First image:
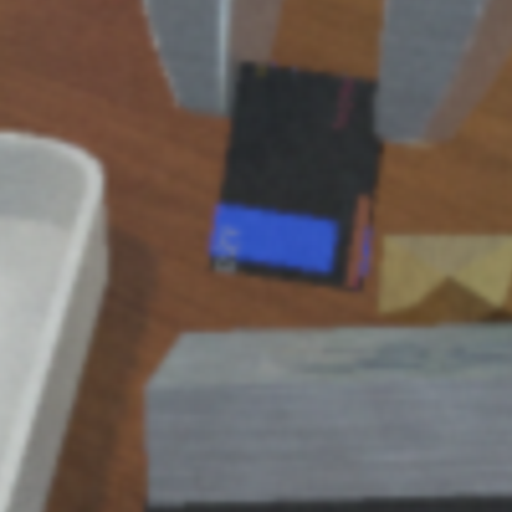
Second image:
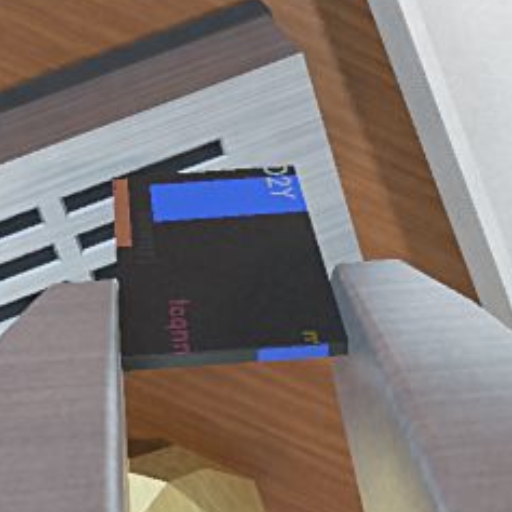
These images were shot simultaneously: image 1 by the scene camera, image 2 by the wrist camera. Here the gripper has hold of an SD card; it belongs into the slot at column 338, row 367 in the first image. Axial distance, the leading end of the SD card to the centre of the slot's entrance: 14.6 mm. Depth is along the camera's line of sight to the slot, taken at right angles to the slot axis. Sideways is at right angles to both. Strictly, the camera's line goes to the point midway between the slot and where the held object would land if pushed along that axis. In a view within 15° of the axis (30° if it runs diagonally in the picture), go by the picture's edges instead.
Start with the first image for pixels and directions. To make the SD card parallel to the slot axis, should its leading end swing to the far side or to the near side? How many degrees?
far side, 5.7 deg

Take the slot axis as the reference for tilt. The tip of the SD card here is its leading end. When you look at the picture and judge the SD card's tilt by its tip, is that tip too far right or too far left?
The tip is too far left.

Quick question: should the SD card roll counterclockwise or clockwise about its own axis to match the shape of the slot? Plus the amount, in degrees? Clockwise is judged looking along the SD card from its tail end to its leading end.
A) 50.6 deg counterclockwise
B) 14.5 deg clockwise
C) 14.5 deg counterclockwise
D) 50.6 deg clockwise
C

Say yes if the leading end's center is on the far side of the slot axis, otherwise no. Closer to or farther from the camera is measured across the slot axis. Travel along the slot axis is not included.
no
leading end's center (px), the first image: (284, 280)
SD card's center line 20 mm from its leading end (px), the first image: (304, 149)
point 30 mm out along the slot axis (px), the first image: (335, 173)
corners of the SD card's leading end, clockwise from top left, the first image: (208, 269), (213, 269), (362, 291), (357, 292)
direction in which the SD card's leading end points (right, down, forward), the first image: [-0.13, 0.99, -0.08]
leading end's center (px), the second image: (203, 176)
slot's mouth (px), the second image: (144, 177)
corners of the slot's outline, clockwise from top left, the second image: (62, 199), (220, 140), (225, 156), (68, 215)
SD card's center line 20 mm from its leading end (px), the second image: (221, 279)
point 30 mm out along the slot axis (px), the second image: (186, 290)
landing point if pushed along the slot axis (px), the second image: (181, 131)
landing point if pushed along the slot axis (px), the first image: (286, 375)

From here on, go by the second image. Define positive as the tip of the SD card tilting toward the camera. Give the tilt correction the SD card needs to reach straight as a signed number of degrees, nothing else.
-6.2
